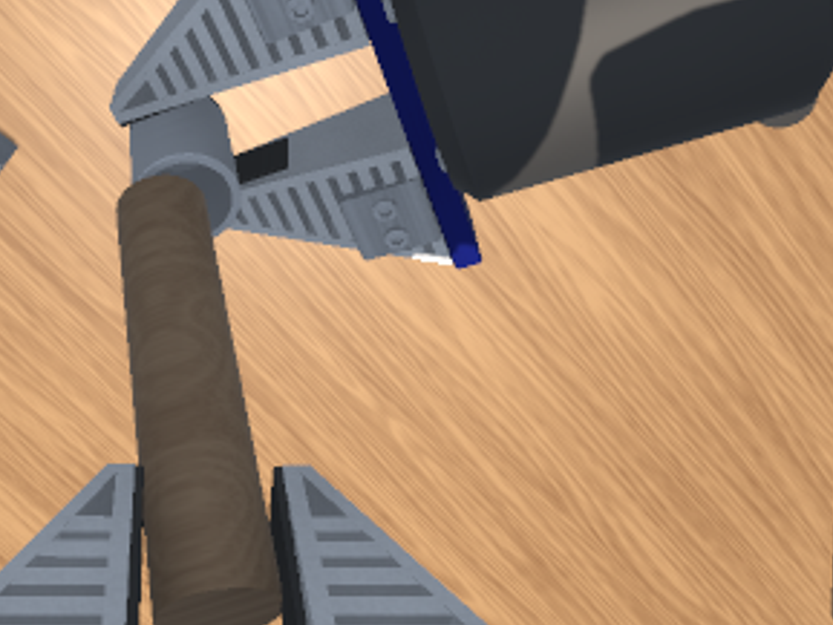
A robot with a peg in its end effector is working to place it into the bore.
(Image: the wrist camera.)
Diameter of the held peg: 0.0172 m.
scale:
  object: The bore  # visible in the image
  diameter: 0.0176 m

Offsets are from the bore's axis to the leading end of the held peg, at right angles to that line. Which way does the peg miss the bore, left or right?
left

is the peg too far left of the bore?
yes

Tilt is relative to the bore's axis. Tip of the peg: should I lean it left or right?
Right.

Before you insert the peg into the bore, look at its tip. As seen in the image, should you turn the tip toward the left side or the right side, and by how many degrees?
The right side, 3 degrees

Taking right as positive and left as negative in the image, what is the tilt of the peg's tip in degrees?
-3°

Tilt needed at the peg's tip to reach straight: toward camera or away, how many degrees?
Away, 10°
